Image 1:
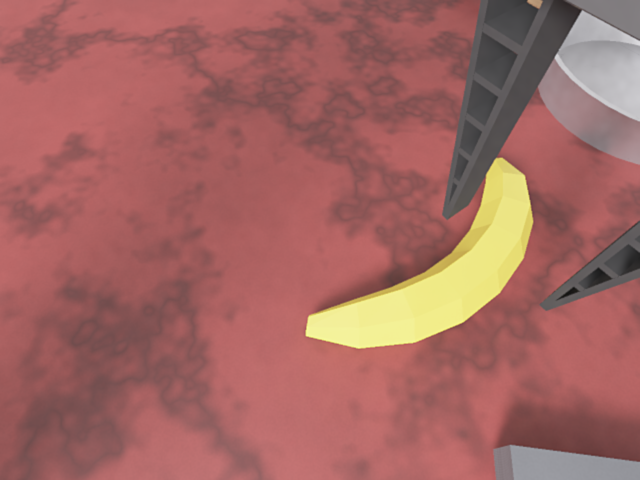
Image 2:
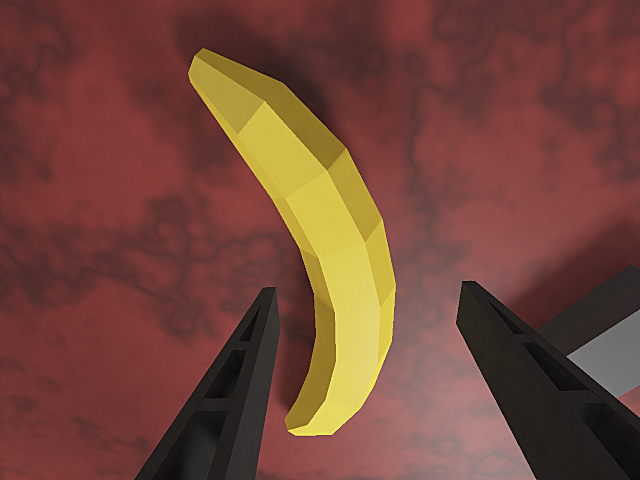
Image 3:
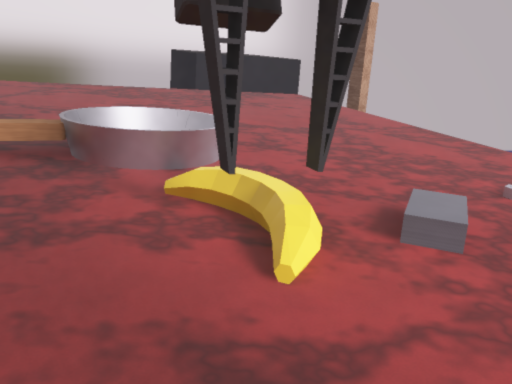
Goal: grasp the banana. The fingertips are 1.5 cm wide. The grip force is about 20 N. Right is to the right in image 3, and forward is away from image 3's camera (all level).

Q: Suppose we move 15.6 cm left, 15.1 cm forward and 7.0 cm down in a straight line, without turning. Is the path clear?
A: No.
